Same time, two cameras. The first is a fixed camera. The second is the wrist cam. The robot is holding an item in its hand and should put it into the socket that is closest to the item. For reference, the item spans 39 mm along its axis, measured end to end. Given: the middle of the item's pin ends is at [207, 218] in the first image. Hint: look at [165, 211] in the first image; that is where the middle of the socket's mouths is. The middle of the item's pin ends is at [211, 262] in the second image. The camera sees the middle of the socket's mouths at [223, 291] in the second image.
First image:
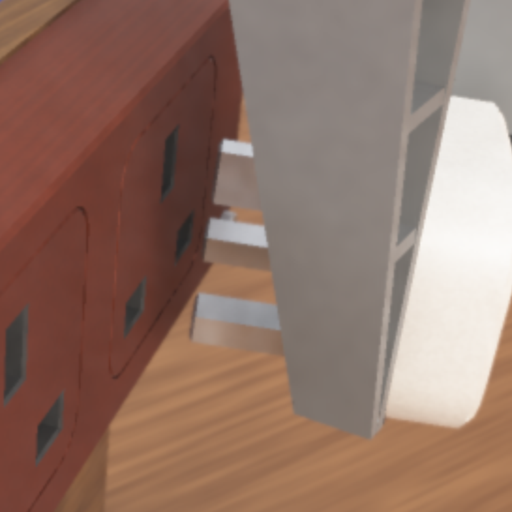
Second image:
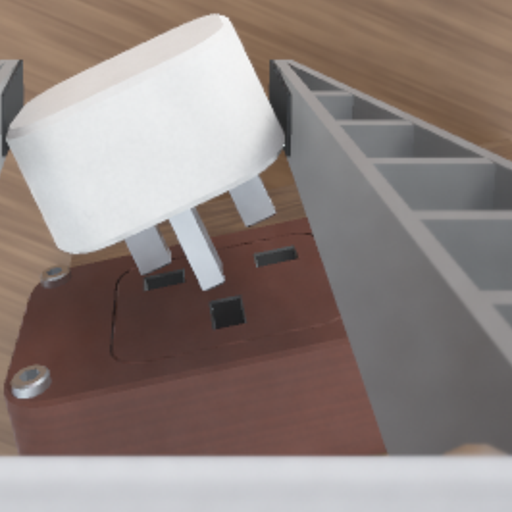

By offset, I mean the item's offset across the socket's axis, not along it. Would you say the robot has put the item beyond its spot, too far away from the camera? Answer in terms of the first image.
Yes

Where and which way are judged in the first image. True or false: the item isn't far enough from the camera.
False

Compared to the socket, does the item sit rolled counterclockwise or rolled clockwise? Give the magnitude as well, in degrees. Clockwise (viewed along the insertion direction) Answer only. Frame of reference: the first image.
0°

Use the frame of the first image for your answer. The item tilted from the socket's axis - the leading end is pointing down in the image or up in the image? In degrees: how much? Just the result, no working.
Down, 3°

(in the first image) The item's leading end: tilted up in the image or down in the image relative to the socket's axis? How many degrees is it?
Down, 3°

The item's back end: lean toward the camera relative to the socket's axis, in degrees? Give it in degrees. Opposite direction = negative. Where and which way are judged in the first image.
-13

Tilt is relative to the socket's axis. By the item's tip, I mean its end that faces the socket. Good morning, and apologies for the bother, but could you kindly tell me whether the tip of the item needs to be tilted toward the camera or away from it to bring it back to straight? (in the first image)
Away

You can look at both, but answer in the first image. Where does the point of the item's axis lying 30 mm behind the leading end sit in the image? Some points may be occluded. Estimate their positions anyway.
[418, 251]

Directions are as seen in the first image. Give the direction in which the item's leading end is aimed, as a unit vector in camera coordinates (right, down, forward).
[-0.99, -0.16, -0.02]

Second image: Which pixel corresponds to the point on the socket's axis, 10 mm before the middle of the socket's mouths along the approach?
[212, 239]

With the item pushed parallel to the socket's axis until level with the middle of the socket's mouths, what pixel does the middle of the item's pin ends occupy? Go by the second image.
[218, 292]

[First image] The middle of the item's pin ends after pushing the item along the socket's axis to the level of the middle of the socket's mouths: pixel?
[167, 209]

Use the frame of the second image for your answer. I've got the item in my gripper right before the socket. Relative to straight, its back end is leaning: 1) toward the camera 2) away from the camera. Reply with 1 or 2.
2

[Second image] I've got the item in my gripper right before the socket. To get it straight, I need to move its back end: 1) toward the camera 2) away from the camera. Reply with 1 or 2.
1
